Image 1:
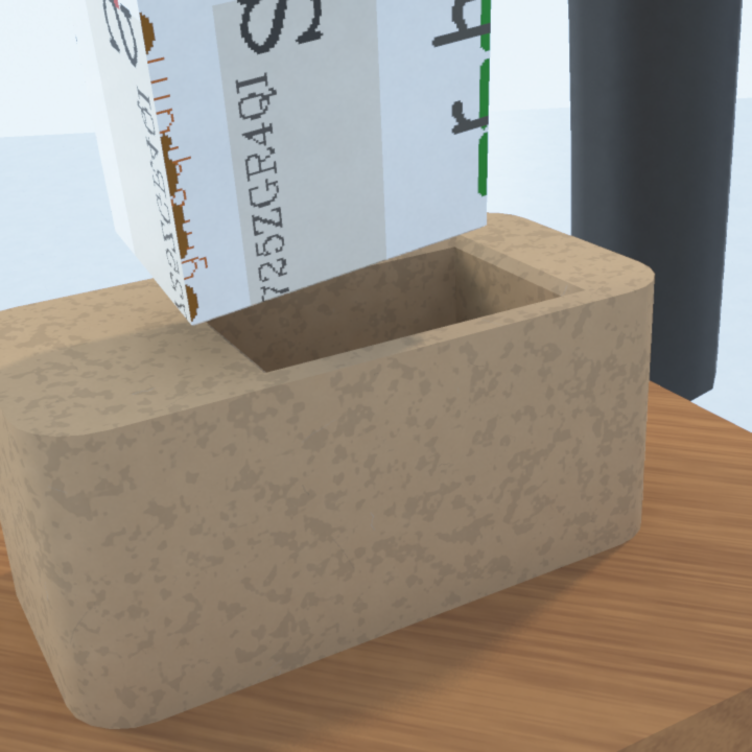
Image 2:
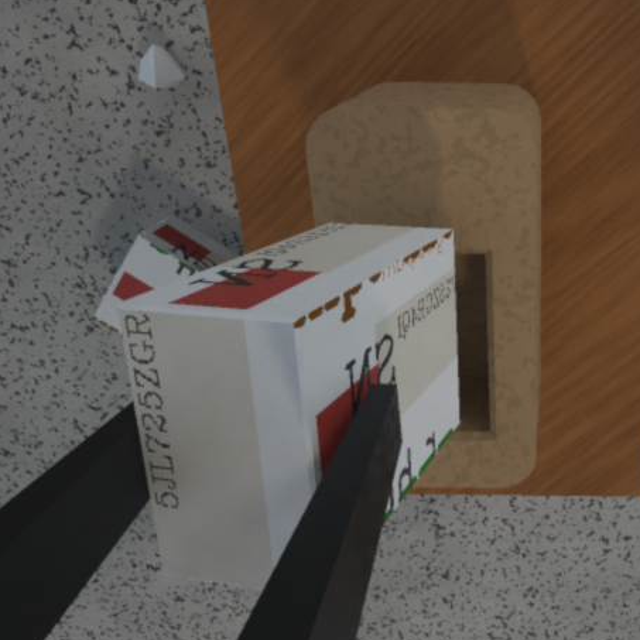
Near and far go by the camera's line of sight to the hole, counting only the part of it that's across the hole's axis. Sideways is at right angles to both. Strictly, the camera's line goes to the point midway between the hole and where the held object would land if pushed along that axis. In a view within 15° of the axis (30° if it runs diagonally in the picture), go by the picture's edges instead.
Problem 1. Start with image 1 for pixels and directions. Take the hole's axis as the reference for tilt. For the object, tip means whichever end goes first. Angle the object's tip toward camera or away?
toward

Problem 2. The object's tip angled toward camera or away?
away

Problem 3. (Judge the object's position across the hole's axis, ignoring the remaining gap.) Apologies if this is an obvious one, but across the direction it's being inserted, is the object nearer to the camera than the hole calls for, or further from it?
nearer

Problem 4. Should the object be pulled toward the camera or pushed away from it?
pushed

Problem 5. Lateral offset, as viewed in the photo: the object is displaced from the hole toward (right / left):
Left

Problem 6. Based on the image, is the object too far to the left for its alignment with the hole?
Yes

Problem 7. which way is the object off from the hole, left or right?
left
